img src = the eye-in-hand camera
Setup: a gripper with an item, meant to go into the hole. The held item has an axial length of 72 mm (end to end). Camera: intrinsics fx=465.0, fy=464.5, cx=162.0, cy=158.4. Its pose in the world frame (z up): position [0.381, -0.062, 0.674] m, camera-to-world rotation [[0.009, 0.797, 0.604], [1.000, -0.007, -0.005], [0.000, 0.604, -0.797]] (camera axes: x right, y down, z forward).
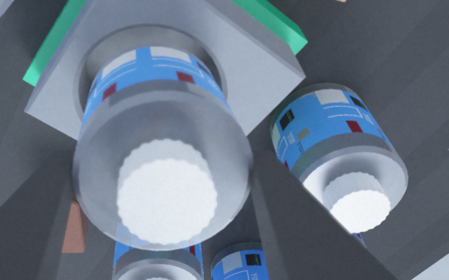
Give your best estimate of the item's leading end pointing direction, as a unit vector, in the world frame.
[0.19, -0.07, -0.98]
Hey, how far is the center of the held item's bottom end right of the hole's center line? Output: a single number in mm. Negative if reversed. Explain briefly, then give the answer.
Leading end at (154, 106), hole at (150, 98)
Gap along the axis ≈ 7.8 mm
Pushed straight in, it lands at (154, 96)
Its miss has a component of 4.1 px right
Scale that way ≈ 2.44 px/mm
Offset = 4.1 / 2.44 = 1.7 mm
Final answer: +1.7
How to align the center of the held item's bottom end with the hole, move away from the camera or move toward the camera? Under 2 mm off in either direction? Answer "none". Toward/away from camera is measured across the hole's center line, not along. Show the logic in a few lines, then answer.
Leading end at (154, 106), hole at (150, 98)
Gap along the axis ≈ 7.8 mm
Pushed straight in, it lands at (154, 96)
Its miss has a component of 1.9 px toward the camera
Scale that way ≈ 2.14 px/mm
Offset = 1.9 / 2.14 = 0.9 mm
Final answer: none
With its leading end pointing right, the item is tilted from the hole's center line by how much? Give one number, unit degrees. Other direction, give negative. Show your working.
Leading end at (154, 106)
50 mm back along its center line: (162, 163)
If it were straight, that would be at (151, 189)
The difference has a component of 9.1 px right
At about 3.28 px/mm, that's 9.1 / 3.28 = 2.8 mm
Its tail end leans asin(2.8 / 50) = 3° that way, so its leading end points left
Final answer: -3
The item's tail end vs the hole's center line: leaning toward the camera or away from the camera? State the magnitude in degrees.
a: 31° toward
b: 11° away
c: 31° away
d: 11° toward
d
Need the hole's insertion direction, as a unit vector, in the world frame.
[0.00, 0.00, -1.00]
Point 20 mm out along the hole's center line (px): (149, 125)
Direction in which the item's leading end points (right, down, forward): [-0.06, -0.44, 0.89]
